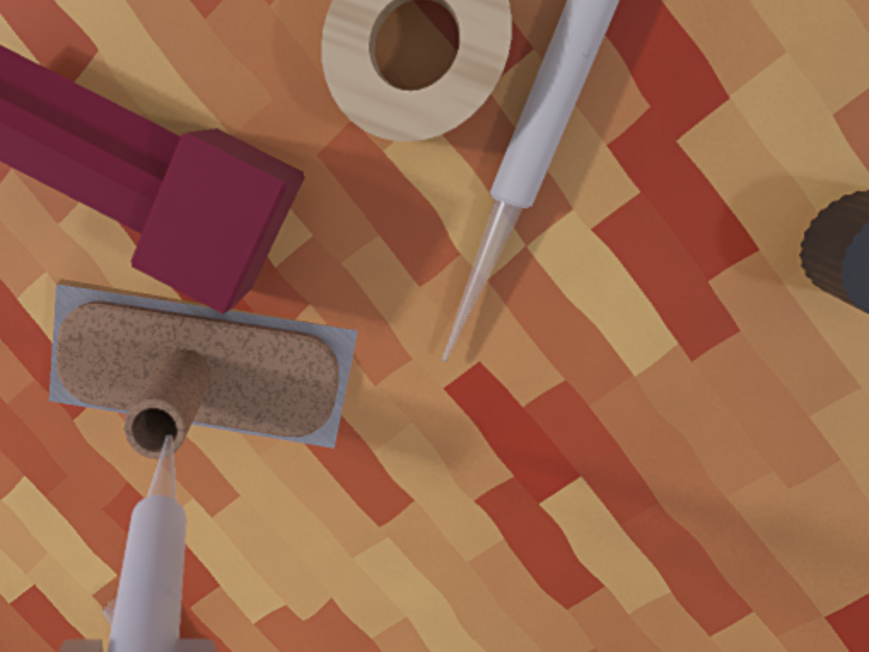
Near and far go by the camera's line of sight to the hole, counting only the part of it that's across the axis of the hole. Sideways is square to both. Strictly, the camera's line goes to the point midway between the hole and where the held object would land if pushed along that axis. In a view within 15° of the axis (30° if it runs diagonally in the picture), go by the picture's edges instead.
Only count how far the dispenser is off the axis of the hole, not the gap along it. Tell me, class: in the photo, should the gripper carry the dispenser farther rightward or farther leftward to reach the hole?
It should carry it farther leftward.
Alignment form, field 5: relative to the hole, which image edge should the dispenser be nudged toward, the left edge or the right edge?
Left edge
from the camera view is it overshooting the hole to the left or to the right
to the right
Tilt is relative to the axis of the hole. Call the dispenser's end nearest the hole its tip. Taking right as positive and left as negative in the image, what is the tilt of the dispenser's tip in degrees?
-7.3°
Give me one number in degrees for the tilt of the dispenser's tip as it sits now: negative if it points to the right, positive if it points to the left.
+7.3°
